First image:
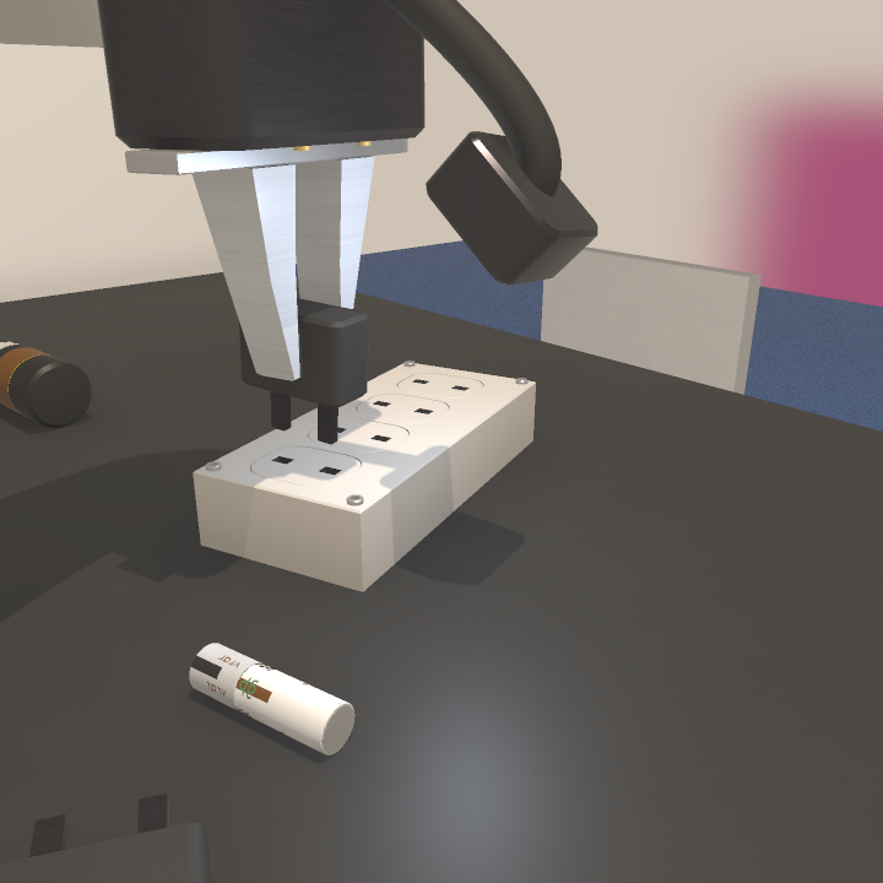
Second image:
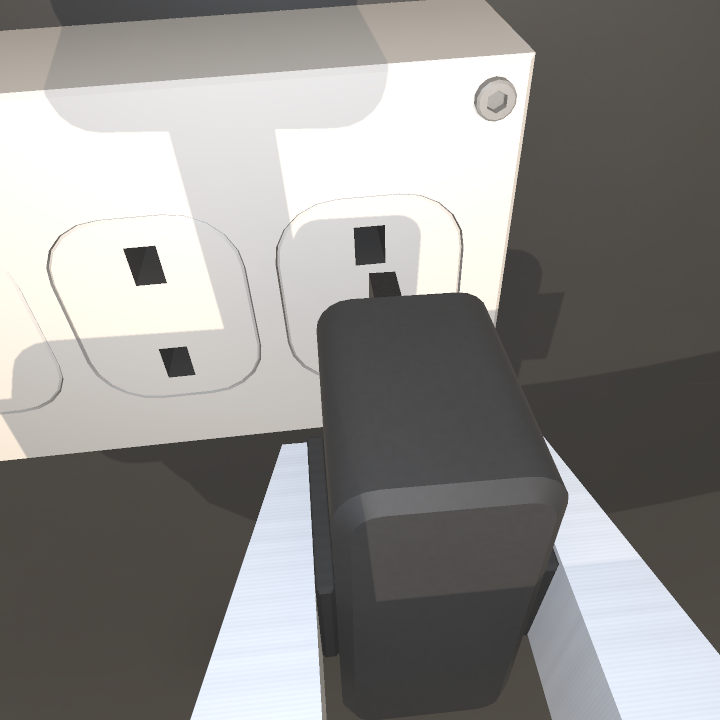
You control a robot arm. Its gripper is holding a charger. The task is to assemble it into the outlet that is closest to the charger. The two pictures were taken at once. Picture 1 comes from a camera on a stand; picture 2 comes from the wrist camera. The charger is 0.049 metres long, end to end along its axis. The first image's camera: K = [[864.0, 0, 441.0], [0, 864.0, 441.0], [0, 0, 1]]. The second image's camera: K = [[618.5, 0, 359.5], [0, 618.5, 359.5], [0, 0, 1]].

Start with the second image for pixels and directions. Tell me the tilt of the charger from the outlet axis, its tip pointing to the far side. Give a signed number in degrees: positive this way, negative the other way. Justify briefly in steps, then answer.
Tip at x=380, y=343
30 mm back along its center line: x=409, y=487
If it were straight, that would be at x=409, y=494
The difference has a component of 7.0 px to the near side
At about 4.4 px/mm, that's 7.0 / 4.4 = 1.6 mm
Its tail end leans asin(1.6 / 30) = 3° that way, so its tip points to the far side
So: 3
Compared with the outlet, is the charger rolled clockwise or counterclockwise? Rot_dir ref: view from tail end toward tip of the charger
Clockwise
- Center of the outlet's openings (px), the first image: x=306, y=465
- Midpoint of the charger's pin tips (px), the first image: x=304, y=434
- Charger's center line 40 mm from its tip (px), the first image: x=303, y=332
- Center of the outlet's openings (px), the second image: x=371, y=297
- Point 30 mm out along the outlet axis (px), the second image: x=395, y=422
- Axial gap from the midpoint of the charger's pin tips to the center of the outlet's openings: 12.5 mm
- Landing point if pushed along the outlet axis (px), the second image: x=371, y=297
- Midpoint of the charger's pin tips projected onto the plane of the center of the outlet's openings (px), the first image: x=306, y=465
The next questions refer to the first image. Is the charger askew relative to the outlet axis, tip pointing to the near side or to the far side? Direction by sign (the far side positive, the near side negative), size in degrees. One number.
2
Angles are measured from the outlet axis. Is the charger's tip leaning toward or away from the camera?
It's leaning away from the camera.
